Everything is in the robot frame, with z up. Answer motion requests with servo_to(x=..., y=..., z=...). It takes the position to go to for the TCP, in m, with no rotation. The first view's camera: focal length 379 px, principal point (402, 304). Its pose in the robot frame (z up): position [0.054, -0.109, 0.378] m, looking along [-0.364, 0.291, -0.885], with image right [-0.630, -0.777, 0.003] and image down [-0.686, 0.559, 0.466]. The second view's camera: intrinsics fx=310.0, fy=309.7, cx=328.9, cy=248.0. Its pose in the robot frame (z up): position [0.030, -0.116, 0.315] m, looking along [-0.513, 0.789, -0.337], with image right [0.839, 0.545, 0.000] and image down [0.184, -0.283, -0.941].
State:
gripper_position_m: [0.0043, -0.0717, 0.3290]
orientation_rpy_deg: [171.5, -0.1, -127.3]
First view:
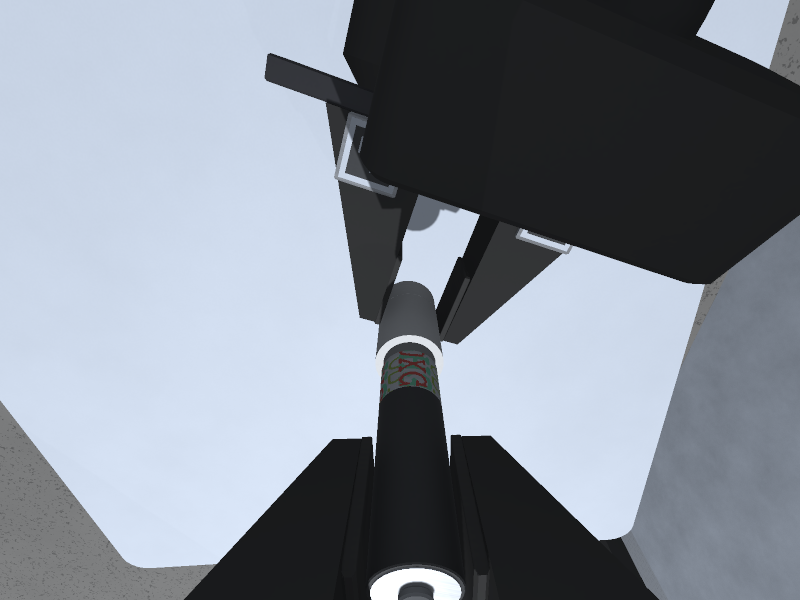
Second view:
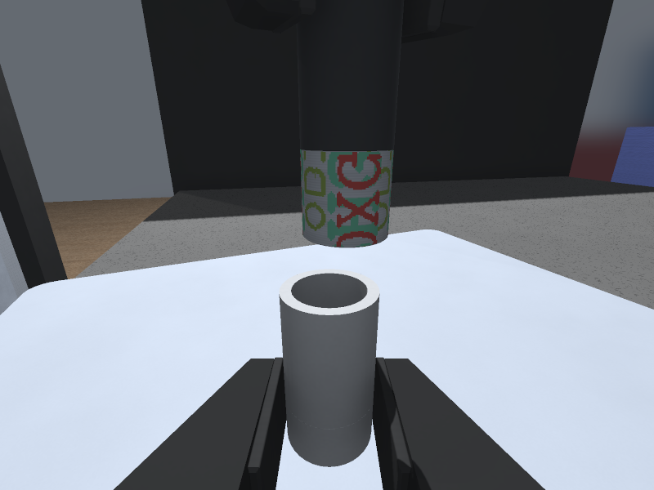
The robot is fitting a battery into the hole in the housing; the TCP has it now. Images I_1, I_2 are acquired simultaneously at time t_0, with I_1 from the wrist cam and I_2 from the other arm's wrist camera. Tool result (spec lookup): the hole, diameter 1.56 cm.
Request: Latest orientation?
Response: [171.5, -0.1, -127.3]
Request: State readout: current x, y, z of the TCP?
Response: [0.0043, -0.0717, 0.3290]
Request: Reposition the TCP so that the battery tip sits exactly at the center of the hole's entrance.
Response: servo_to(x=-0.0018, y=-0.0672, z=0.3153)
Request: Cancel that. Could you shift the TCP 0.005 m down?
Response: servo_to(x=0.0043, y=-0.0717, z=0.3240)
